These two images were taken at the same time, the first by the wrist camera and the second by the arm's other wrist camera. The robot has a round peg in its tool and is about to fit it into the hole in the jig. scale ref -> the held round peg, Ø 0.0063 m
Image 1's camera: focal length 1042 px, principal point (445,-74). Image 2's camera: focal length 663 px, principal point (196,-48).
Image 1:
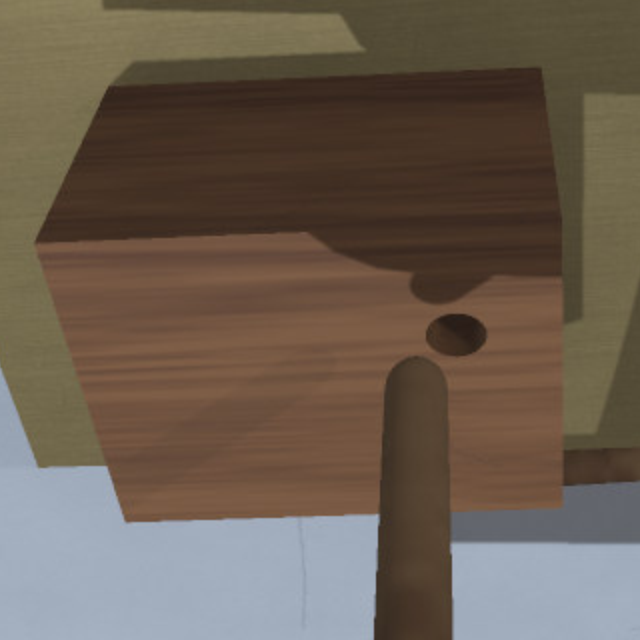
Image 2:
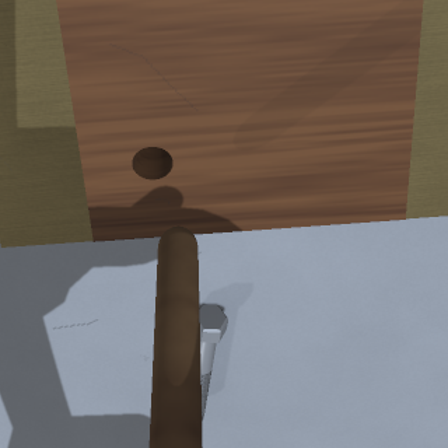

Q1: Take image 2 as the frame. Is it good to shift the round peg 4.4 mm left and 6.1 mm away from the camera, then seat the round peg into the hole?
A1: No. That move goes the wrong way. Tilt the round peg's tail end 2.9° toward the camera, pivoting on its tip. Move the round peg 4.4 mm left and 6.1 mm toward the camera. Then slide it straight in.

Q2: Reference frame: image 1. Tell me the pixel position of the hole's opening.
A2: (456,335)

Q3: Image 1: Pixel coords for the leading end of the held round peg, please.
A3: (416,365)

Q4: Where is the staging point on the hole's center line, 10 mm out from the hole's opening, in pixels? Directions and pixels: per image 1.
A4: (457,413)

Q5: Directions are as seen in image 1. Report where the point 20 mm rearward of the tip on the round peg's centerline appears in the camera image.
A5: (414,556)

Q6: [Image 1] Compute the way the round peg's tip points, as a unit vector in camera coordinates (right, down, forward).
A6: [-0.02, -0.43, 0.90]

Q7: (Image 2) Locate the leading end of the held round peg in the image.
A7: (178,232)

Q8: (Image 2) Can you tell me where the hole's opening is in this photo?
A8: (152,163)

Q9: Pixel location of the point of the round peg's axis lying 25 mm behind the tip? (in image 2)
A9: (176,392)

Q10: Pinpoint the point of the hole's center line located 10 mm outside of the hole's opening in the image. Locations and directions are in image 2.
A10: (150,206)

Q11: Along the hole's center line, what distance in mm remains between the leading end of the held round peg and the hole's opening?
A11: 9.1 mm

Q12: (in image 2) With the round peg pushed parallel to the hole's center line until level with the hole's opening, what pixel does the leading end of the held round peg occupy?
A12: (177,191)

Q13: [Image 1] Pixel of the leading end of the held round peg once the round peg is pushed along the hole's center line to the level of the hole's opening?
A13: (418,295)
